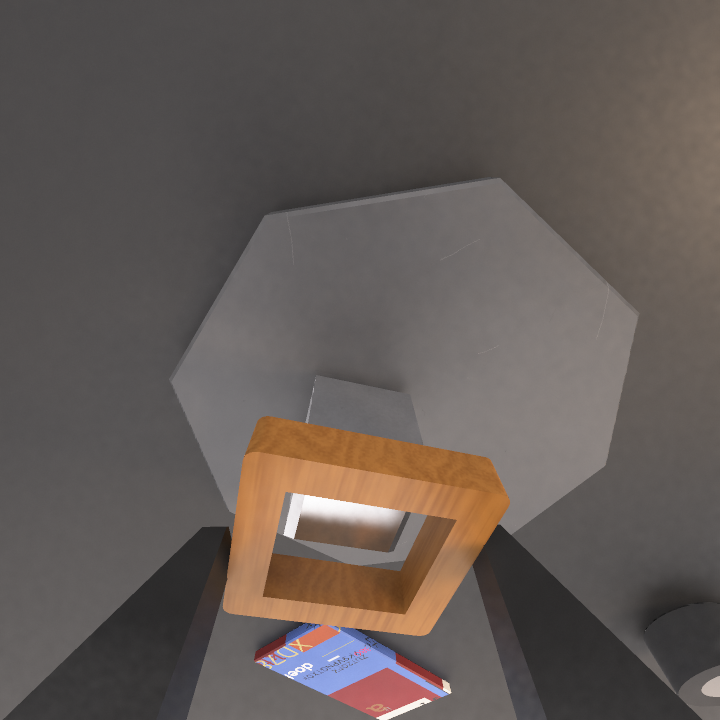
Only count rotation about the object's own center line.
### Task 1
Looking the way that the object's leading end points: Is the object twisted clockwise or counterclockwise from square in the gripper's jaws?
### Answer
Clockwise
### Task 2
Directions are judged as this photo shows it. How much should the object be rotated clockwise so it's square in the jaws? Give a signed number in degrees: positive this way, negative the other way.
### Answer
-14
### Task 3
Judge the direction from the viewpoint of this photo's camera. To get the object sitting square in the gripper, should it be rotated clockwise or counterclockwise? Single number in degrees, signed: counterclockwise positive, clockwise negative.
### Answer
14
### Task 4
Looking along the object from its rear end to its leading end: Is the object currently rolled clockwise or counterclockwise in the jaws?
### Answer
Clockwise
